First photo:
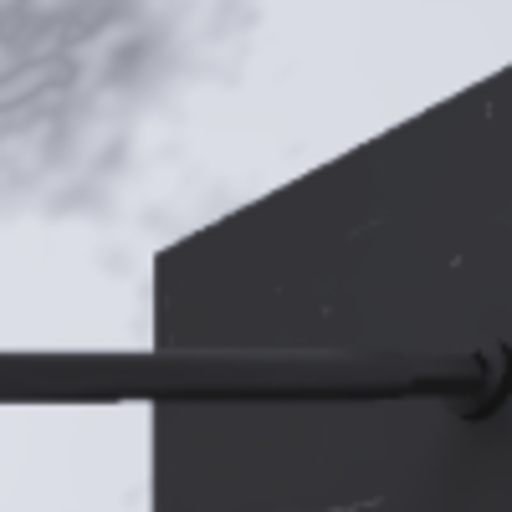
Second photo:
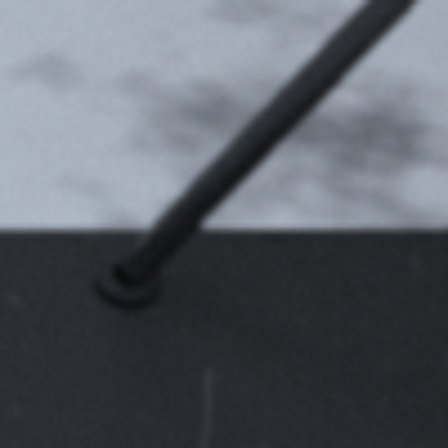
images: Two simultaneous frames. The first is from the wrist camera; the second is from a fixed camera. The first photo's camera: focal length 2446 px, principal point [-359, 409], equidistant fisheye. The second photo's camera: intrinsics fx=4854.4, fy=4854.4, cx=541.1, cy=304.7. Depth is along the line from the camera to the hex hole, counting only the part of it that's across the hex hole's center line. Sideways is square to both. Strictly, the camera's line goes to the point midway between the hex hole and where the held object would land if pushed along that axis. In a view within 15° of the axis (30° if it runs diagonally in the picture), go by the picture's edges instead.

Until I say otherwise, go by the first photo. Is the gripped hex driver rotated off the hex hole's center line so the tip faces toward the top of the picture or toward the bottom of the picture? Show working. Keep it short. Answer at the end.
Tip at [469, 375]
50 mm back along its center line: [52, 376]
If it were straight, that would be at [99, 173]
The difference has a component of 201.3 px toward the bottom of the picture
At about 11.76 px/mm, that's 201.3 / 11.76 = 17.1 mm
Its back end leans asin(17.1 / 50) = 20° that way, so its tip points toward the top of the picture
Answer: up
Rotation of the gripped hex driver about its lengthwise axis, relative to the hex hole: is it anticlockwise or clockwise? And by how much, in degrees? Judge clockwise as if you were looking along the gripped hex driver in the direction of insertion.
Unclear from this view: probably between 34° clockwise and 1° anticlockwise. A closer look or another angle would help.
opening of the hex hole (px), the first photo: [470, 373]
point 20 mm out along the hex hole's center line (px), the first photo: [336, 299]
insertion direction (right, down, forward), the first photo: [0.82, 0.34, 0.46]
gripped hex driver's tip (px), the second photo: [135, 268]
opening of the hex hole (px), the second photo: [129, 274]
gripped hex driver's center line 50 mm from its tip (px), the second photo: [329, 65]
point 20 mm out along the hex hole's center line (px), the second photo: [152, 168]
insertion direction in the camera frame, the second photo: [-0.21, 0.64, 0.74]
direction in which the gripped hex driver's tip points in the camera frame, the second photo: [-0.51, 0.47, 0.72]
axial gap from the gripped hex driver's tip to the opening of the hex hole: 0.8 mm
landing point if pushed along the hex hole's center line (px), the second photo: [134, 272]
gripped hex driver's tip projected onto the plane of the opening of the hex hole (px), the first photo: [474, 378]
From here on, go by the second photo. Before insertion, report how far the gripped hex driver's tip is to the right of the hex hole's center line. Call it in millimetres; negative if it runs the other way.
0.5
